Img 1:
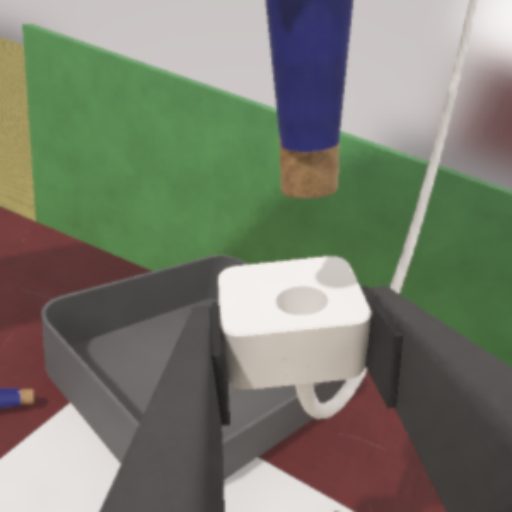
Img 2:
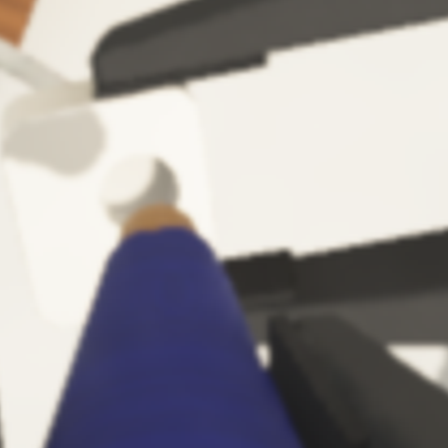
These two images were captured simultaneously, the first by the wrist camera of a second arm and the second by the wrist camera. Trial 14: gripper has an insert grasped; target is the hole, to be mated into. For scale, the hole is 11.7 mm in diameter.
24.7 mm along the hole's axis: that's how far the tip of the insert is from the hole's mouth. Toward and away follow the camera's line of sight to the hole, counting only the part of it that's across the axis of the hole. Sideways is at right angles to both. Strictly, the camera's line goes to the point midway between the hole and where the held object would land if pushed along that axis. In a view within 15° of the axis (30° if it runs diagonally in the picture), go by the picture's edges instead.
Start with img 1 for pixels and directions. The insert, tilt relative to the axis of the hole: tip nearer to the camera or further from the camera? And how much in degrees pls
5.3° nearer
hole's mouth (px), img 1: (301, 300)
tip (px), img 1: (309, 190)
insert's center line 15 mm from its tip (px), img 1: (309, 99)
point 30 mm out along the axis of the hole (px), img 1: (301, 161)
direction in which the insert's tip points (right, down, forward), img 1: [0.09, 0.81, 0.58]
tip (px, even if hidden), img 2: (158, 242)
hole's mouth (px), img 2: (139, 193)
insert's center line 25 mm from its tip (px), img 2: (160, 325)
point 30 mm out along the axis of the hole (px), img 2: (162, 268)
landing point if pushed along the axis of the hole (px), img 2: (140, 184)
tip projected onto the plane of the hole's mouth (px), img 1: (308, 300)
